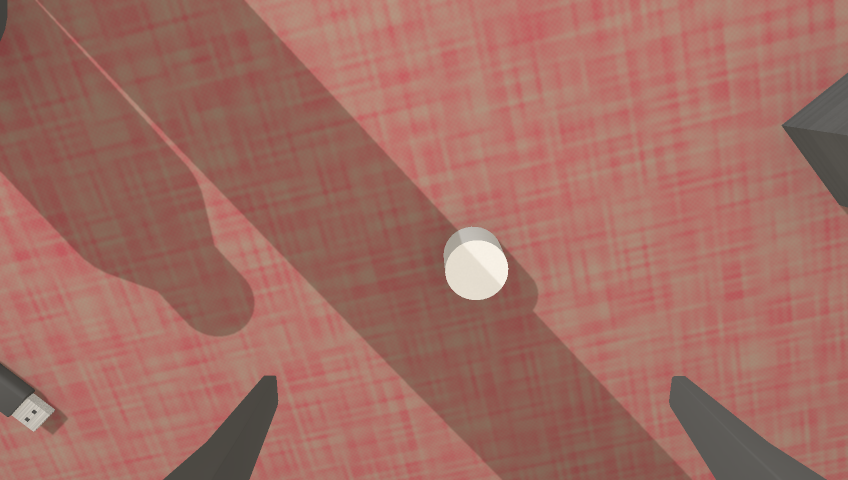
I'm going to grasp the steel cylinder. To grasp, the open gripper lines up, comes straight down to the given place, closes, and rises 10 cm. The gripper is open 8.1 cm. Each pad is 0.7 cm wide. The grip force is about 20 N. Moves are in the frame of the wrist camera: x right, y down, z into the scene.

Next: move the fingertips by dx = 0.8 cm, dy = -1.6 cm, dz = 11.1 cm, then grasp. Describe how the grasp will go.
It's held firmly, and lifts cleanly.

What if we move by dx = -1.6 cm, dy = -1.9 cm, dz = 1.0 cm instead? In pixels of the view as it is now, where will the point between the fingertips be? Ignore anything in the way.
(400, 291)

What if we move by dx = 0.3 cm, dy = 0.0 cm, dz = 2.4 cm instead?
(476, 364)
